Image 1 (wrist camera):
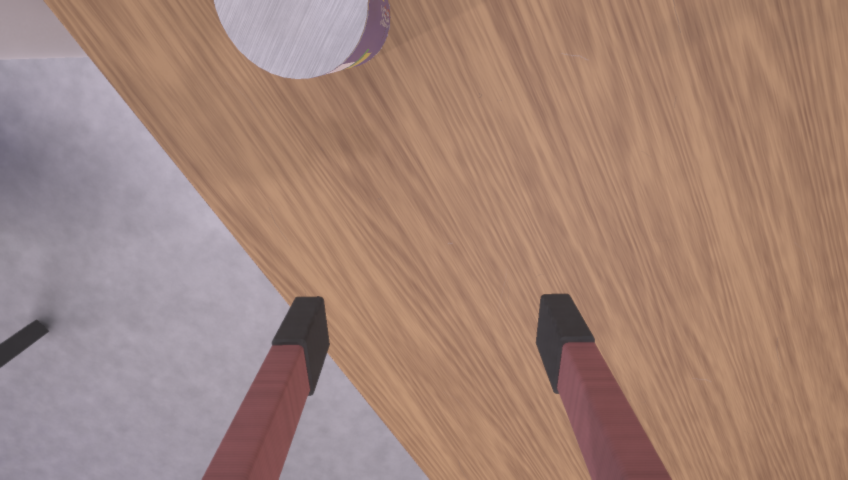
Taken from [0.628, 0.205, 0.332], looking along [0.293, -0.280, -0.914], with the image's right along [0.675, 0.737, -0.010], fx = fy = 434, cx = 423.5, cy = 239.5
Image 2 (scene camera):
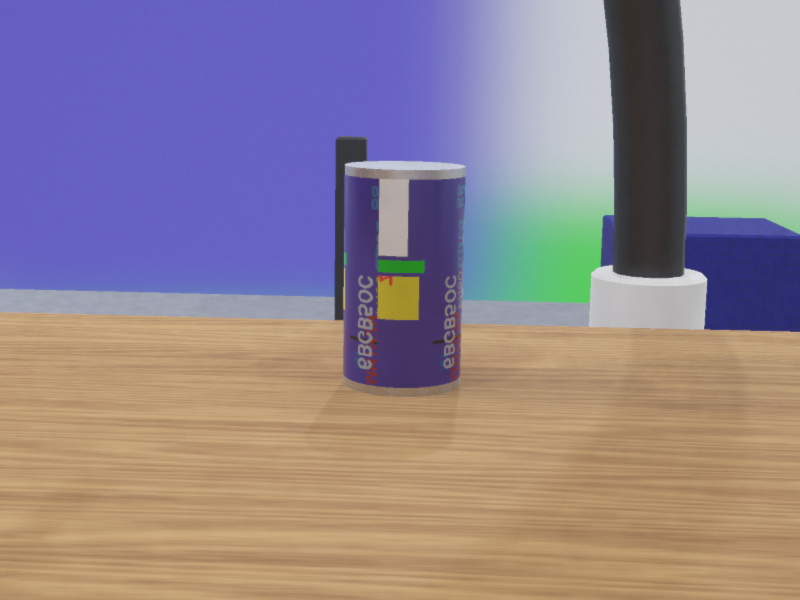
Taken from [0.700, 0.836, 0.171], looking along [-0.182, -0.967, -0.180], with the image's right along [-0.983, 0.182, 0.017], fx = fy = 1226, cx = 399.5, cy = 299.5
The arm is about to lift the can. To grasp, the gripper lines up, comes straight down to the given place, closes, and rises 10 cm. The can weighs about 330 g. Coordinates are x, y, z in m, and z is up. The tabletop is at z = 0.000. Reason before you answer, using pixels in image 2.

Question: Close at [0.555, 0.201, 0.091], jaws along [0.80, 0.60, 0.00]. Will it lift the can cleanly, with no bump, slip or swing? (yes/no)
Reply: Open fingertips: [408, 232] and [484, 222]
Their height above the table: 0.091 m
Way in: clear.
The fingers overlap it by 0.031 m from their tips.
They meet a corner or a slope.
That's too steep for friction to hold.
Answer: no
